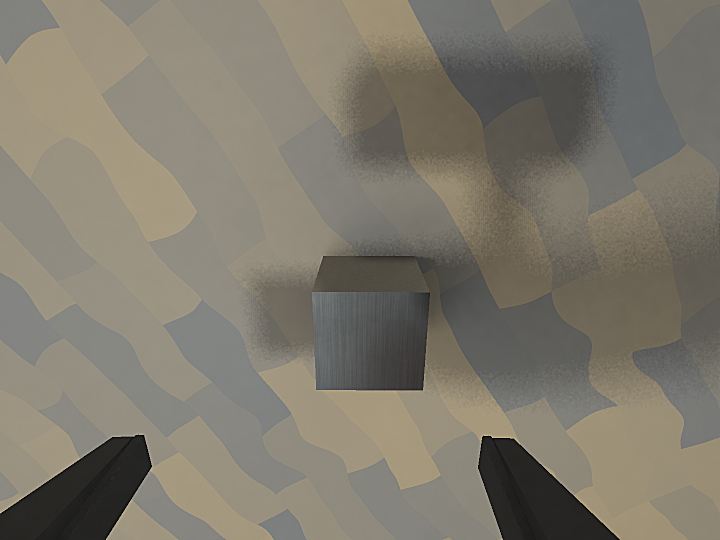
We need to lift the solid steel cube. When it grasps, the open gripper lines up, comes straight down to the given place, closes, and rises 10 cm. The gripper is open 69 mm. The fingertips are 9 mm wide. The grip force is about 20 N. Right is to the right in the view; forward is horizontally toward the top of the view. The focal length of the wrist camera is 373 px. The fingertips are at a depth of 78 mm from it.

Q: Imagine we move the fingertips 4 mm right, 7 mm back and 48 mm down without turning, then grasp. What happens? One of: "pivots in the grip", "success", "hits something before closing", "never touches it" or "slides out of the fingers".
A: success

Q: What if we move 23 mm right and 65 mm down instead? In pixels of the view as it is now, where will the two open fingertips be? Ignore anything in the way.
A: (303, 311) and (488, 312)

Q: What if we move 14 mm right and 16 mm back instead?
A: (224, 504) and (534, 506)

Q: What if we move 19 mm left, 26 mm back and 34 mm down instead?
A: (162, 426) and (377, 426)

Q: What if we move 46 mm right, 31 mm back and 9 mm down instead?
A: (369, 516) and (636, 517)
